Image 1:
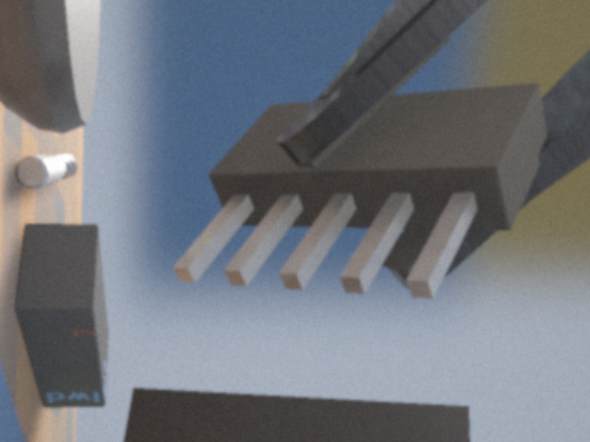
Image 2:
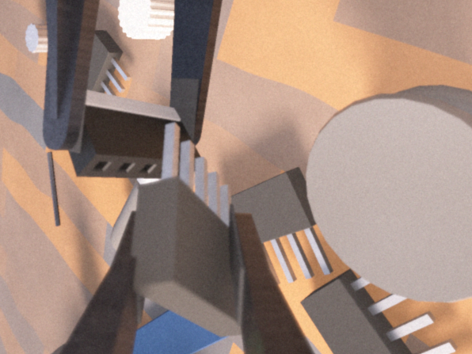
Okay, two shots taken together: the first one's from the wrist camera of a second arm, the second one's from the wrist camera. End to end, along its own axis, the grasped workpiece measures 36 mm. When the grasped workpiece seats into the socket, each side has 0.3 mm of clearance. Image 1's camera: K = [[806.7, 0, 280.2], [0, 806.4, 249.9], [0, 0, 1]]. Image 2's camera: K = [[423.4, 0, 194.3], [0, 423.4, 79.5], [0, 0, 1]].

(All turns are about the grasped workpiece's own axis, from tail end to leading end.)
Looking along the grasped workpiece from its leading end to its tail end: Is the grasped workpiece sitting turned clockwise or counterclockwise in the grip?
clockwise

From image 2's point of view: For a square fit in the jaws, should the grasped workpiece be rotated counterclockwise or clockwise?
clockwise

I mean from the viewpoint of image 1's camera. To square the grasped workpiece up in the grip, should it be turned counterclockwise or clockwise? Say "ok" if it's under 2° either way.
counterclockwise

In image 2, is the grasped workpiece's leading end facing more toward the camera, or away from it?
away

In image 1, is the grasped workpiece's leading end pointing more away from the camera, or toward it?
toward

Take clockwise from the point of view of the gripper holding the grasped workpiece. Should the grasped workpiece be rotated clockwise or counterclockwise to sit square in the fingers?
clockwise
